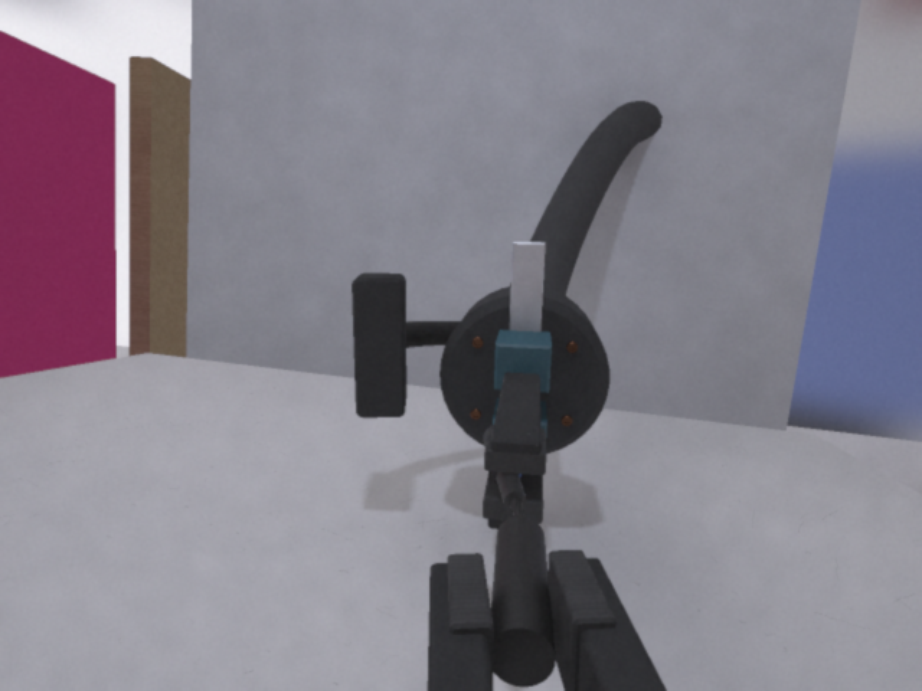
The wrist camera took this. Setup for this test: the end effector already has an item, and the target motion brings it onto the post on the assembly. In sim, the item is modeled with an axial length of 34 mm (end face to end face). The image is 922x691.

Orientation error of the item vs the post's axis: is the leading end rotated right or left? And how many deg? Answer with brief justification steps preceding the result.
Leading end at (520, 537)
30 mm back along its center line: (521, 639)
If it were straight, that would be at (550, 640)
The difference has a component of 27.6 px left
At about 6.18 px/mm, that's 27.6 / 6.18 = 4.5 mm
Its tail end leans asin(4.5 / 30) = 9° that way, so its leading end points right
=> right, 9 degrees
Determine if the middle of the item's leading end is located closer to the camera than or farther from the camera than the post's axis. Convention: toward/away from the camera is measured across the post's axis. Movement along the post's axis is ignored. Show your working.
Leading end at (520, 537), post at (521, 523)
Gap along the axis ≈ 8.0 mm
Pushed straight on, it lands at (515, 518)
Its miss has a component of 6.3 px closer to the camera
Scale that way ≈ 3.89 px/mm
Offset = 6.3 / 3.89 = 1.6 mm
=> closer
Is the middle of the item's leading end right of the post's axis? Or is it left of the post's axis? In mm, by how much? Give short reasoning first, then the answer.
Leading end at (520, 537), post at (521, 523)
Gap along the axis ≈ 8.0 mm
Pushed straight on, it lands at (515, 518)
Its miss has a component of 4.9 px left
Scale that way ≈ 4.28 px/mm
Offset = 4.9 / 4.28 = 1.1 mm
=> left, 1.1 mm
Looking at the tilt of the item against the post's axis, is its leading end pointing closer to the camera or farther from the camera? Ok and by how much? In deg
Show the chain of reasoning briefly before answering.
If it were straight, the item would be seen about 33° from end-on
It's seen about 31° from end-on
Its tail end leans 33 - 31 = 2° closer to the camera, so its leading end points farther from the camera
=> farther, 2 degrees
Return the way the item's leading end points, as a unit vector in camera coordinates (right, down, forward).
[0.11, -0.19, 0.98]
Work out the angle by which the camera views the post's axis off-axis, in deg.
31 degrees
